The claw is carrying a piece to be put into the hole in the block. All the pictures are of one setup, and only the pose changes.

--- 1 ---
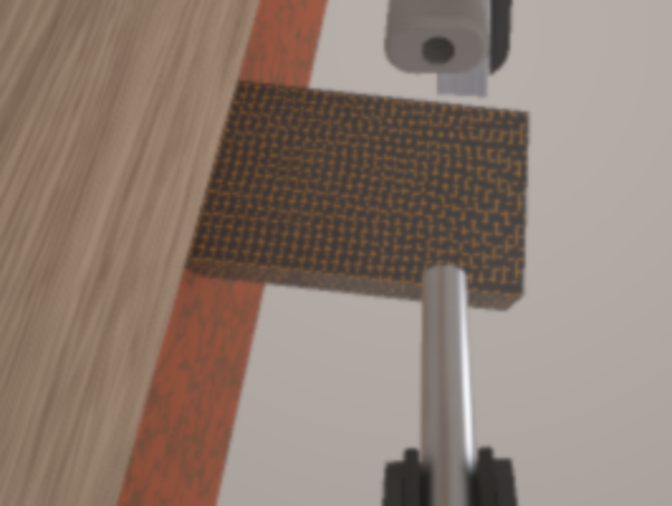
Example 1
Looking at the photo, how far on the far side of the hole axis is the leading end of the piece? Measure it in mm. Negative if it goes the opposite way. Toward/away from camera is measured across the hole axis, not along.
0
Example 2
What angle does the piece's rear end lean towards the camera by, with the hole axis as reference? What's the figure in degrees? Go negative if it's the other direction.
0
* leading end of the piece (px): (443, 279)

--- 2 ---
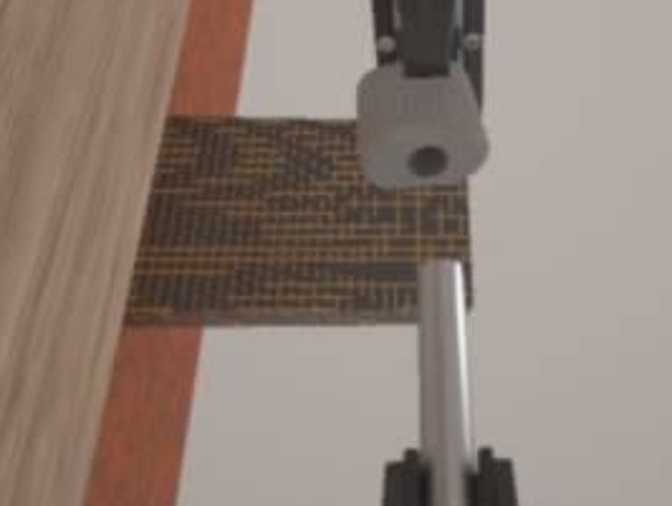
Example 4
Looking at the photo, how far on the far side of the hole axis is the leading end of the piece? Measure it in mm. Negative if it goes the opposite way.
-3
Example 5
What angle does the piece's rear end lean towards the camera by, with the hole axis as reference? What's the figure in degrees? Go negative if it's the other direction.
-4
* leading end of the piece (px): (440, 272)

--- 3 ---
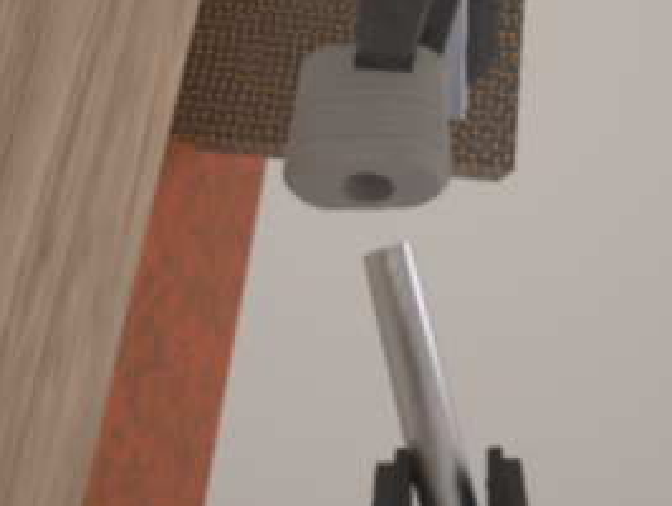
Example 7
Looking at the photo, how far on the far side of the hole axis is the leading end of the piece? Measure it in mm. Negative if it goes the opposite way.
-2
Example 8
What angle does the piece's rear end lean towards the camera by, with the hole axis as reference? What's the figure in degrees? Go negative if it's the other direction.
-20
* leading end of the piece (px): (387, 250)

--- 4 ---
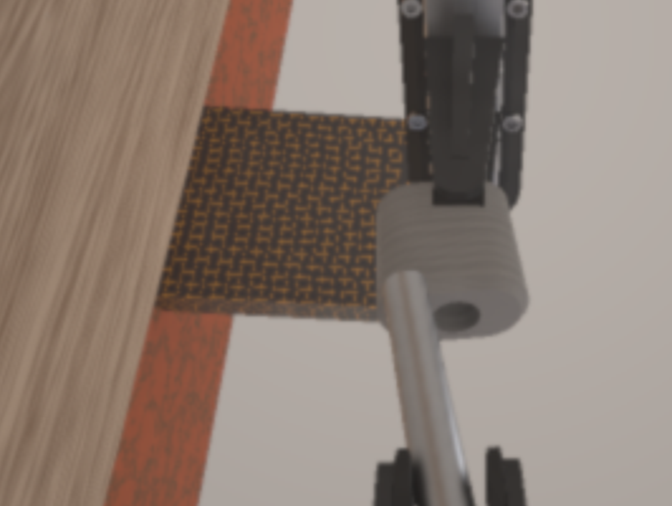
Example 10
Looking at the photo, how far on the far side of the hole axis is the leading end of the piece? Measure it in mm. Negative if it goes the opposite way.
-10
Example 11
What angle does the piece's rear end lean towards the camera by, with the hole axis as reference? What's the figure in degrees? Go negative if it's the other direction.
1
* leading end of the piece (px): (404, 285)

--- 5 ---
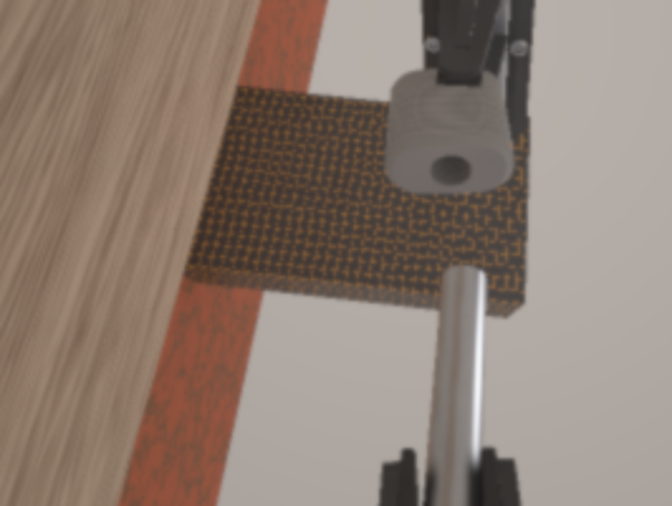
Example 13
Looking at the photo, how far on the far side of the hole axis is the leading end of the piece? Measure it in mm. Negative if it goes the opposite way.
-4
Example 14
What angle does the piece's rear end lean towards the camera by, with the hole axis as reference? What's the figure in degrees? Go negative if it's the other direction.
0
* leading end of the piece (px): (464, 279)

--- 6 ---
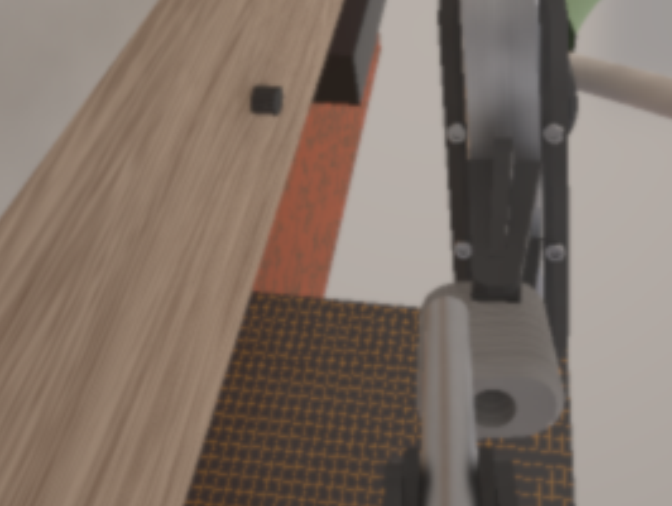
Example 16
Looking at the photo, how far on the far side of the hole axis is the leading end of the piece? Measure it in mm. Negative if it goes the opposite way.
-19
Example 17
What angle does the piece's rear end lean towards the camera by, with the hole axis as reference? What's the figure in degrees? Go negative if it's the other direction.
0
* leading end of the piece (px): (446, 314)

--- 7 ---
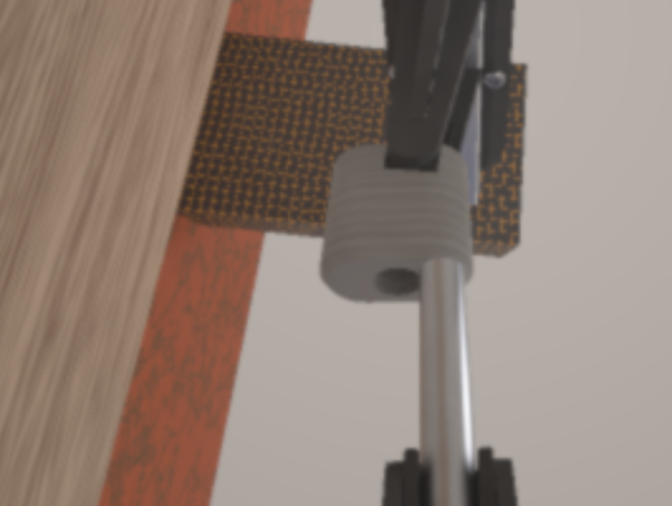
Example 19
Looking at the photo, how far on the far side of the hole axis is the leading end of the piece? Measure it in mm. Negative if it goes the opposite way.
-7
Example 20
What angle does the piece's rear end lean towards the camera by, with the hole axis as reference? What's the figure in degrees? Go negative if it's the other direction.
0
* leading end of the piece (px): (441, 271)

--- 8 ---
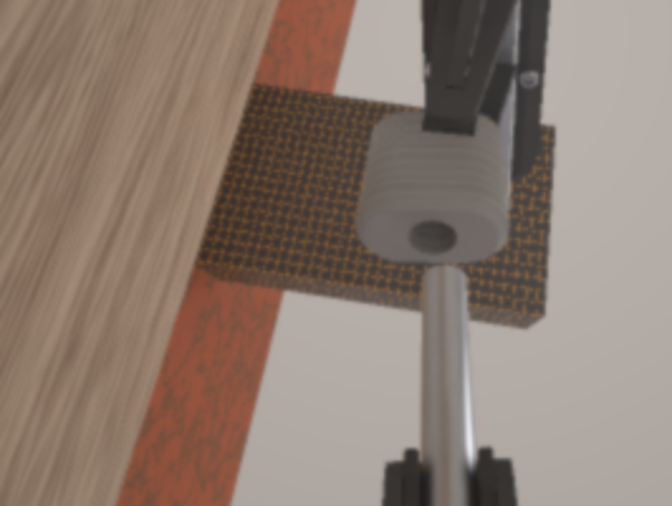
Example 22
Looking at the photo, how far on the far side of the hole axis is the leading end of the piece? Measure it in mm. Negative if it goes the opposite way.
0
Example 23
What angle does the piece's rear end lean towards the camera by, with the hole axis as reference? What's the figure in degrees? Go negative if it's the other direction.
0
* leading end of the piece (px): (443, 279)
